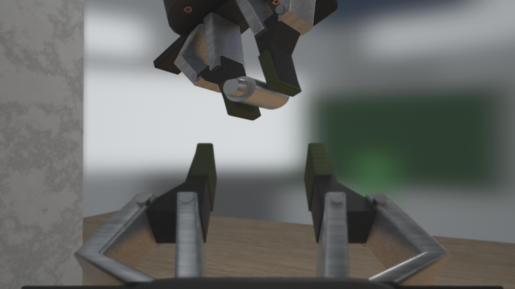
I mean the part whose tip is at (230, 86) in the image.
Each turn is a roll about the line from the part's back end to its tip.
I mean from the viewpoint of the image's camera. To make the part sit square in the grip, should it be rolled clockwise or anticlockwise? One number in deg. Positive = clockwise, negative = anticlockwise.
-24
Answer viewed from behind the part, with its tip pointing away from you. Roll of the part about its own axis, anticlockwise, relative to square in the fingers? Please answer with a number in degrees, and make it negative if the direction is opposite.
24
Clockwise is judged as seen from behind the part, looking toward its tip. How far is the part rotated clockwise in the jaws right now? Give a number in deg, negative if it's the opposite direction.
-24
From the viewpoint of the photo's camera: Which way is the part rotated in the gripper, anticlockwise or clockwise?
Clockwise
